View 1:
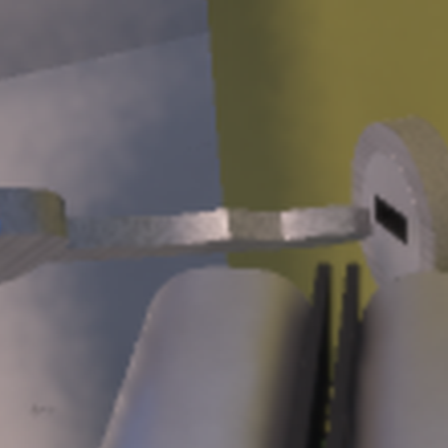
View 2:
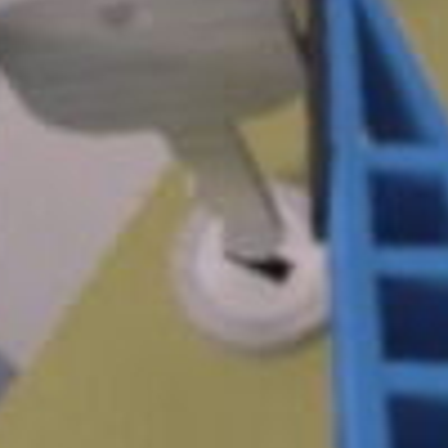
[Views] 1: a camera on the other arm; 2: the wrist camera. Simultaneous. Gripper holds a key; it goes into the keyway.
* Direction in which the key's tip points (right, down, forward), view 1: [0.86, -0.09, 0.50]
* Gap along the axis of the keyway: 3 mm
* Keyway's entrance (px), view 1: (391, 219)
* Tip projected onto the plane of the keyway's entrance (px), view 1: (391, 219)
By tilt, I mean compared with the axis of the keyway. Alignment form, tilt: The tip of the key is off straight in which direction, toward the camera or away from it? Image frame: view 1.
The tip is off straight by 7° away from the camera.
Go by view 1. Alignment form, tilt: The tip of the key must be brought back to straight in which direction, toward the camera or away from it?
The tip must be brought back 7° toward the camera.
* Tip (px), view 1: (366, 224)
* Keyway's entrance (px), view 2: (259, 260)
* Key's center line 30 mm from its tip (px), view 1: (65, 239)
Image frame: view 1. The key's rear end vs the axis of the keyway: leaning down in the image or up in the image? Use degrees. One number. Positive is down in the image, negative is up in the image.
-7
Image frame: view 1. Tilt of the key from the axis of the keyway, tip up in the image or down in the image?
Down
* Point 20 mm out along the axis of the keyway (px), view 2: (244, 157)
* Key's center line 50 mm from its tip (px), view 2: (130, 11)
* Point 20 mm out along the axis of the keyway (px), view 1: (194, 258)
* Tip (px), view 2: (257, 247)
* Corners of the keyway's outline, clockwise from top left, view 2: (236, 233), (296, 264), (282, 287), (221, 256)
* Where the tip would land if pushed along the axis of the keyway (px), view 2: (258, 260)
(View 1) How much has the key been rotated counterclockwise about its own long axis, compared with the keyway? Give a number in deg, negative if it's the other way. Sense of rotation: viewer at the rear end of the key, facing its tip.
+31
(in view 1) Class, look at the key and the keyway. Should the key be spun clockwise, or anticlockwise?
clockwise
